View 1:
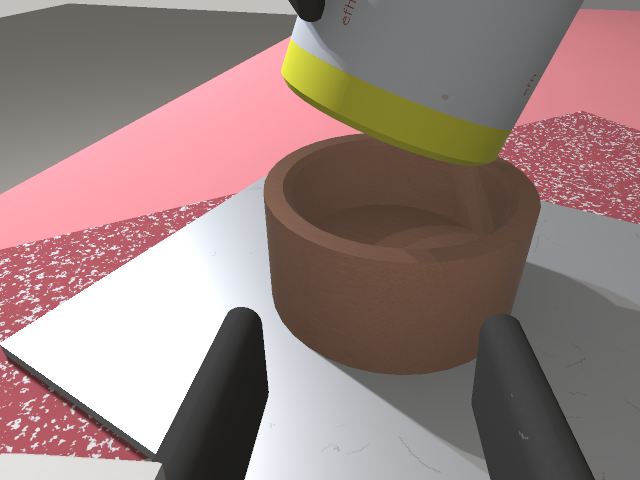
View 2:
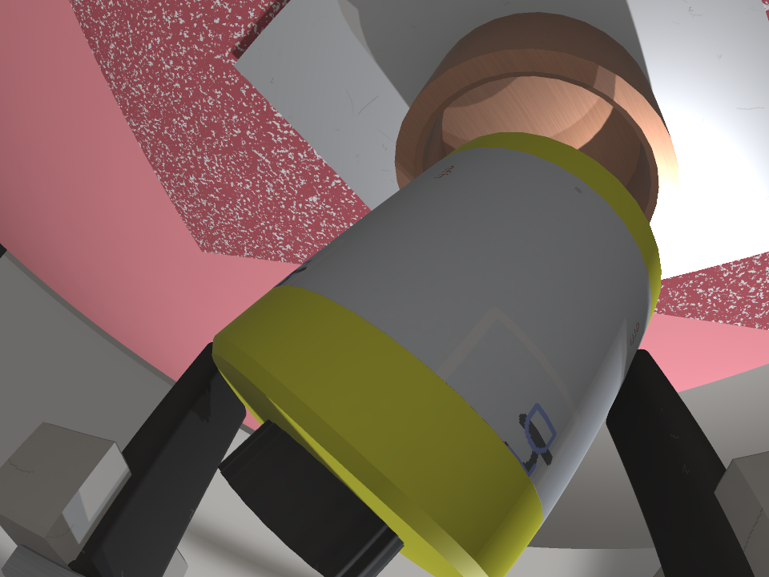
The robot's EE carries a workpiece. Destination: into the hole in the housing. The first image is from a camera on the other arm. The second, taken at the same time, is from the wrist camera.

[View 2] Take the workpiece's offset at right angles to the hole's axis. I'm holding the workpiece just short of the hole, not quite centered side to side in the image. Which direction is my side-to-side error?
Rightward.

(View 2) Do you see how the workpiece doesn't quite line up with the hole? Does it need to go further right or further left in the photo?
It needs to go further left.

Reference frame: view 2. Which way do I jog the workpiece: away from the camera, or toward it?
toward

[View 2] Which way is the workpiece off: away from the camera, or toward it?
away

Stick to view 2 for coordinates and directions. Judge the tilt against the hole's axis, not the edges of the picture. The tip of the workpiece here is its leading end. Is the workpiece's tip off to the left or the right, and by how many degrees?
The right, 21.0°

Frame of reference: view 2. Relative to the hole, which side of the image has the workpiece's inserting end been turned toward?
Right
